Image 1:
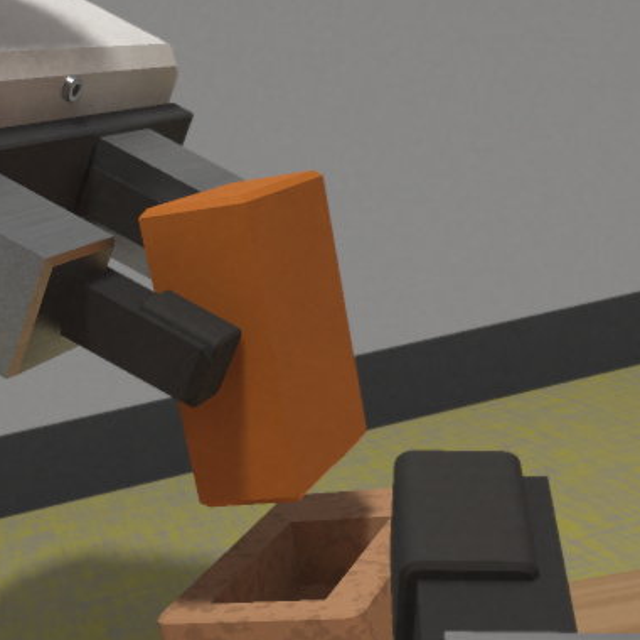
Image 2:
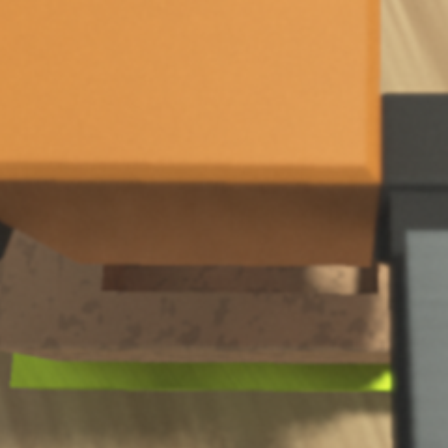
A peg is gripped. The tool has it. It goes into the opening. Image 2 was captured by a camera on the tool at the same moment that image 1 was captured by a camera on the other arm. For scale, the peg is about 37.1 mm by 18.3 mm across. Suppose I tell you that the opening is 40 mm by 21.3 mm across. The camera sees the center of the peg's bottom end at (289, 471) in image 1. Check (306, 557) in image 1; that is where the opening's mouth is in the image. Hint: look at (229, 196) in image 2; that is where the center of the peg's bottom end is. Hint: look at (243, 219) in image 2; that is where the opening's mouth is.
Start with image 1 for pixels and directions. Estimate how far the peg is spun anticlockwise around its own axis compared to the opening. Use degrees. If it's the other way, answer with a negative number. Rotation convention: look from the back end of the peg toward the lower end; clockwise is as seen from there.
0.0

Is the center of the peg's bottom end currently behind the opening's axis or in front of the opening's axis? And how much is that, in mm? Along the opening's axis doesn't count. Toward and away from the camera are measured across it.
0 mm
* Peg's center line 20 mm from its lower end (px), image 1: (268, 362)
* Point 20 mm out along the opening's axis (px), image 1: (286, 452)
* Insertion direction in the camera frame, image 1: [0.16, 0.94, 0.30]
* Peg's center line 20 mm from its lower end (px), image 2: (207, 159)
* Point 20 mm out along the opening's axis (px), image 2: (227, 189)
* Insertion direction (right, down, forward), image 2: [-0.02, 0.27, 0.96]
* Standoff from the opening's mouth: 16 mm
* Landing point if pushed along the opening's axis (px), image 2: (242, 220)
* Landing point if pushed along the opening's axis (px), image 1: (305, 557)
